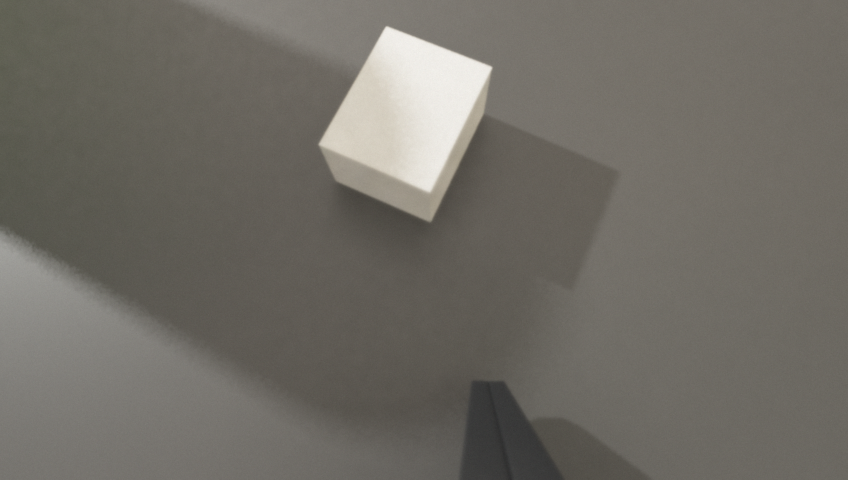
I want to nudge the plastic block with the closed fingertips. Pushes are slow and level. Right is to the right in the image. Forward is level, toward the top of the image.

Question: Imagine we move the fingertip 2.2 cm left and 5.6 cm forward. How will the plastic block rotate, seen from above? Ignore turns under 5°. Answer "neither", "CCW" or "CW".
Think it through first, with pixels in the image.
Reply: The push goes from (486, 389) to (378, 126).
In the image, it goes mostly up.
The center of mass is at (409, 127). Projected to the push's height, it's at (409, 132).
The push's line passes left of the center of mass.
Pushing up, left of the center of mass, turns it clockwise.
Answer: CW

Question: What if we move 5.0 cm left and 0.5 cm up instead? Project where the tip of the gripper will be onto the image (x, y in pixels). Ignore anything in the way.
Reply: (215, 389)

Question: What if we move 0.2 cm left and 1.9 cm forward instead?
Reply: (472, 291)
